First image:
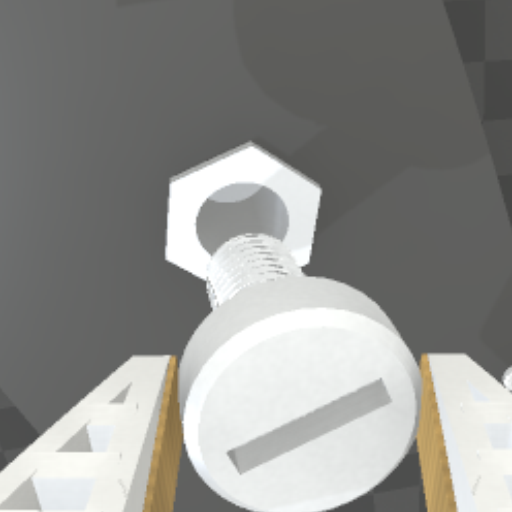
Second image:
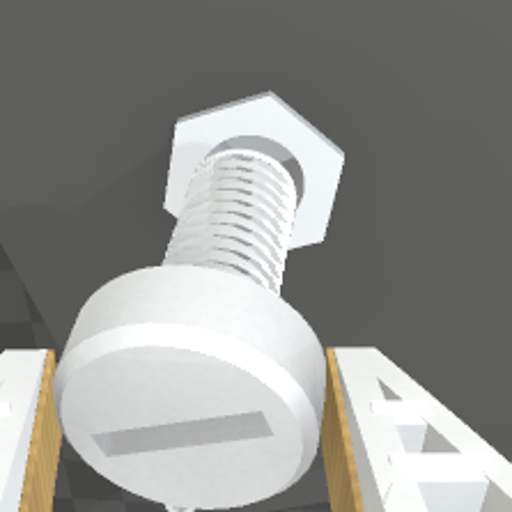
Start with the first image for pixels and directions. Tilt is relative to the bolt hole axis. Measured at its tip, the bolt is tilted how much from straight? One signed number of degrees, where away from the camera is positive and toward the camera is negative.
+8°

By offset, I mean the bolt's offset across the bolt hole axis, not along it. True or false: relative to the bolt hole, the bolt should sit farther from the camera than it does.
False

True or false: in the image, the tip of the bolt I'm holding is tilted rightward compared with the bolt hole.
False
